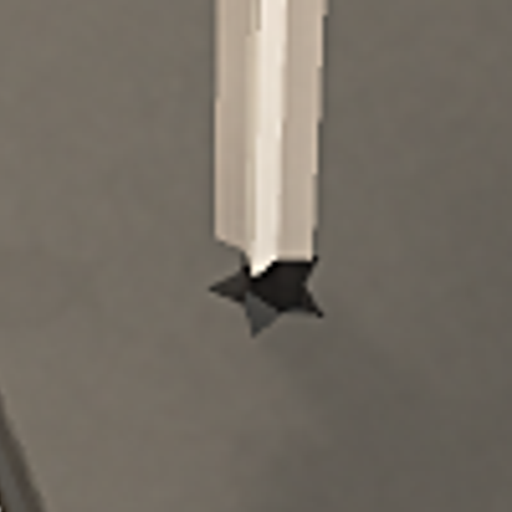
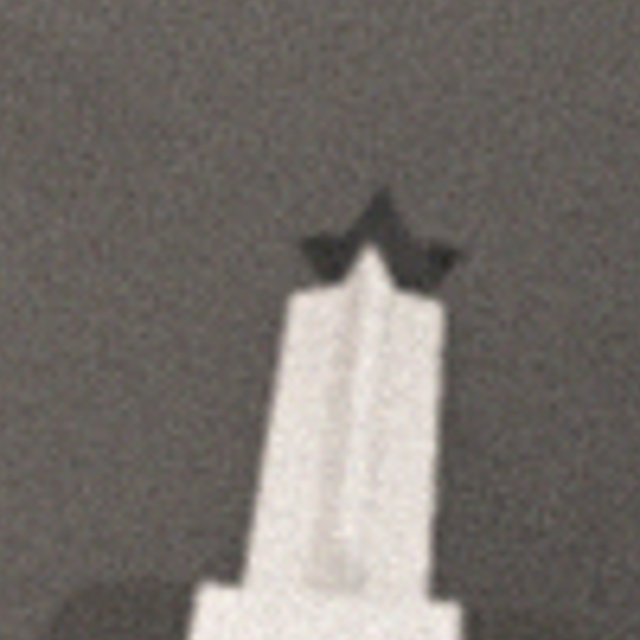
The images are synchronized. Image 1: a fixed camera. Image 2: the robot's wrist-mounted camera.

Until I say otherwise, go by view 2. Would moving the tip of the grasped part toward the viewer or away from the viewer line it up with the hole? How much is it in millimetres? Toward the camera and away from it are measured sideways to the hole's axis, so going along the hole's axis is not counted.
toward, 0.1 mm

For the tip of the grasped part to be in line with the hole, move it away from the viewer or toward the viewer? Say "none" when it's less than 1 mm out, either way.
none
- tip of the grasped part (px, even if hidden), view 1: (267, 239)
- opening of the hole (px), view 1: (270, 287)
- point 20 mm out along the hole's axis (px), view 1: (273, 137)
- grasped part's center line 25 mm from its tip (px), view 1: (273, 40)
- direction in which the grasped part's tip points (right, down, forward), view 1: [-0.08, 0.55, 0.83]
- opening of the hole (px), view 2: (378, 276)
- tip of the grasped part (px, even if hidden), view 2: (366, 322)
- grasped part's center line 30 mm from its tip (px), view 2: (340, 564)
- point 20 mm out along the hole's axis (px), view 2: (360, 418)
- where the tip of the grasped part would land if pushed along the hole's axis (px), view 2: (372, 276)
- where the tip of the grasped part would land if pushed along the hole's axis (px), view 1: (266, 288)
